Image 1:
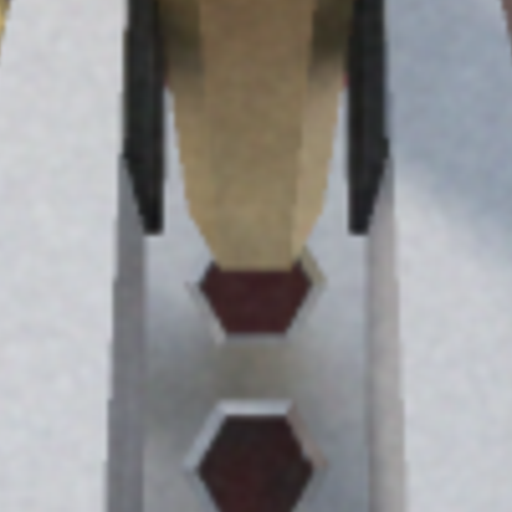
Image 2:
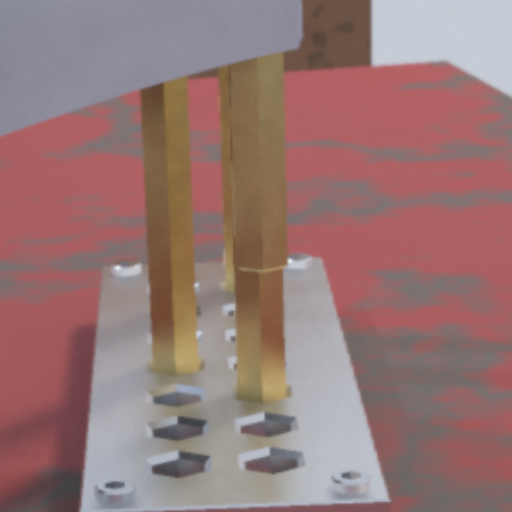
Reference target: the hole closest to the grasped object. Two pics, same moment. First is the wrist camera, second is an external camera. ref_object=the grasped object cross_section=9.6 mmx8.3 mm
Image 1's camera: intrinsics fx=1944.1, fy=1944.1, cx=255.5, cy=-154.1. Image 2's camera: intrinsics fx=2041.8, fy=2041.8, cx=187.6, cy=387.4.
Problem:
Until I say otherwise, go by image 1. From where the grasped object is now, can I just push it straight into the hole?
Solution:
Yes. It's lined up and straight, so guide it straight in.
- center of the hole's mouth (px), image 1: (255, 282)
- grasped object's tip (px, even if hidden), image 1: (255, 212)
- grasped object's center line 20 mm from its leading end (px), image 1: (255, 143)
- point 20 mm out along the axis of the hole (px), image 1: (255, 234)
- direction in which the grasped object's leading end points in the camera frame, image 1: [0.00, 0.39, 0.92]
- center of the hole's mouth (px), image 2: (266, 424)
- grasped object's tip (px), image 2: (261, 265)
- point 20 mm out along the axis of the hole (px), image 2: (263, 310)
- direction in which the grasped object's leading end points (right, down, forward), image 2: [0.04, 0.94, 0.33]
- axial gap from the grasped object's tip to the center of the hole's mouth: 27.7 mm
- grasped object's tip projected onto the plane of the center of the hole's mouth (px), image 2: (266, 424)
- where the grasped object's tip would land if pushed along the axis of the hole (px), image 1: (255, 282)
